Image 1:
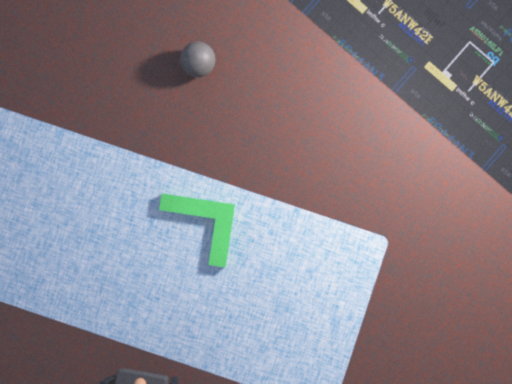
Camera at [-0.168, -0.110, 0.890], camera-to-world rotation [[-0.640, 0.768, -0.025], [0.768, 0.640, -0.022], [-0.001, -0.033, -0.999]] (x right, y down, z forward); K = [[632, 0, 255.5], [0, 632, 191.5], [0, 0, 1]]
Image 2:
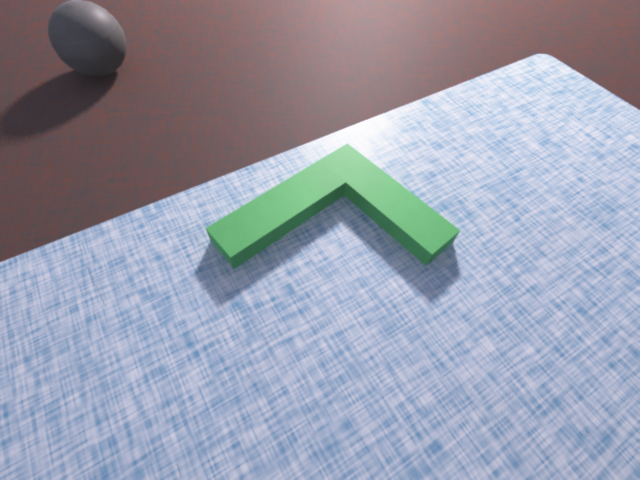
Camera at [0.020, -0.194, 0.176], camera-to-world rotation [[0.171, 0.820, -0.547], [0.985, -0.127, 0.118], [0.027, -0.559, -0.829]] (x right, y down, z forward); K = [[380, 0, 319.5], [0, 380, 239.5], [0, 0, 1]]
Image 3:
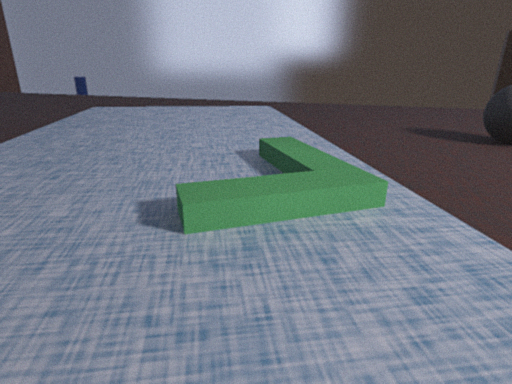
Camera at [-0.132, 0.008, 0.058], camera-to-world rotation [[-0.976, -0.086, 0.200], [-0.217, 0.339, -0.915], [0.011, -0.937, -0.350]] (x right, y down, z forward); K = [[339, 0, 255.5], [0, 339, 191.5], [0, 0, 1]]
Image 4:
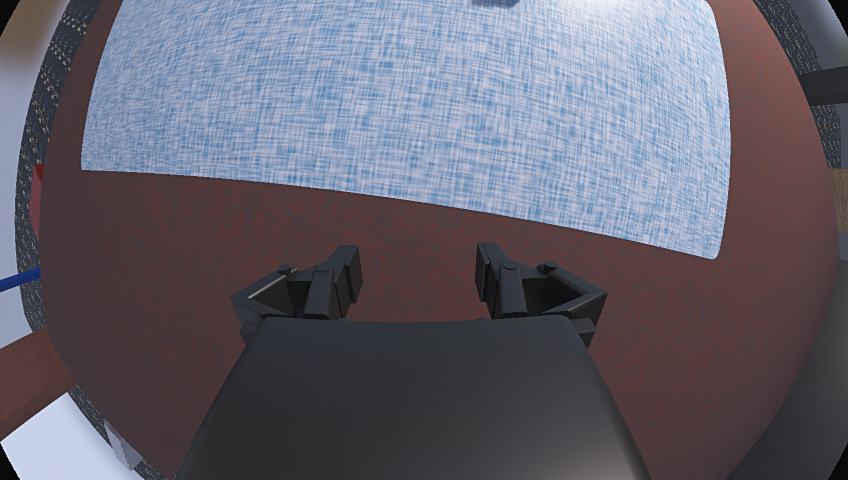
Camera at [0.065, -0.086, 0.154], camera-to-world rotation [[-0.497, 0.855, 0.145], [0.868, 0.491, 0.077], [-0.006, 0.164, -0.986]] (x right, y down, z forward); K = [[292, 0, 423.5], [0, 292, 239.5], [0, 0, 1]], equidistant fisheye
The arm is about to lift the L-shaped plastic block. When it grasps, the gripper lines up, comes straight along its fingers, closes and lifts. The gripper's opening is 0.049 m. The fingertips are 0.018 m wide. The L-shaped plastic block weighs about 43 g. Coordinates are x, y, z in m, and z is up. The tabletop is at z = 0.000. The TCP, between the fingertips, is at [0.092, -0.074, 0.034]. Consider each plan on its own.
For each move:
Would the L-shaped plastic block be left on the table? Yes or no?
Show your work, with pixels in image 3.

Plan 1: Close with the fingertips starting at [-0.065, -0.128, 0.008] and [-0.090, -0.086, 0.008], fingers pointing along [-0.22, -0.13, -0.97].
Open fingertips: [176, 181] and [191, 226]
Their height above the table: 0.008 m
Way in: clear.
The fingers overlap it by 0.004 m from their tips.
Width at the pads: 0.023 m
Once gripped, the pads press on it head-on.
Weight: about 43 g
Center of mass: [292, 176]
The pads can hold that.
Answer: No

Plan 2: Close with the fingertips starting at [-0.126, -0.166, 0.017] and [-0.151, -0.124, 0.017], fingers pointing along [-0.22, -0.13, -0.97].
Open fingertips: [316, 151] and [376, 180]
Their height above the table: 0.017 m
Way in: clear.
Between the pads: nothing. They close 0.003 m short of it.
Answer: Yes

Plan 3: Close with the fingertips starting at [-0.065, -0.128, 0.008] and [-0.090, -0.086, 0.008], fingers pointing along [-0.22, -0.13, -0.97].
Open fingertips: [177, 181] and [193, 227]
Their height above the table: 0.008 m
Way in: clear.
The fingers overlap it by 0.004 m from their tips.
Width at the pads: 0.023 m
Once gripped, the pads press on it head-on.
Weight: about 43 g
Center of mass: [292, 176]
The pads can hold that.
Answer: No

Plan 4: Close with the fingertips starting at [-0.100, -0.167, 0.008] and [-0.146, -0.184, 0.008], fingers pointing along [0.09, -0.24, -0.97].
Open fingertips: [267, 164] and [353, 161]
Their height above the table: 0.008 m
Way in: clear.
The fingers overlap it by 0.006 m from their tips.
Width at the pads: 0.027 m
Once gripped, the pads press on it head-on.
Weight: about 43 g
Center of mass: [292, 176]
The pads can hold that.
Answer: No

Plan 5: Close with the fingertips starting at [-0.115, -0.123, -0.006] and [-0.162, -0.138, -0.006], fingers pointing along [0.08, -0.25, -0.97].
Open fingertips: [283, 225] and [392, 222]
Their height above the table: -0.006 m
Way in: a finger hits the L-shaped plastic block at [267, 195].
Answer: Yes
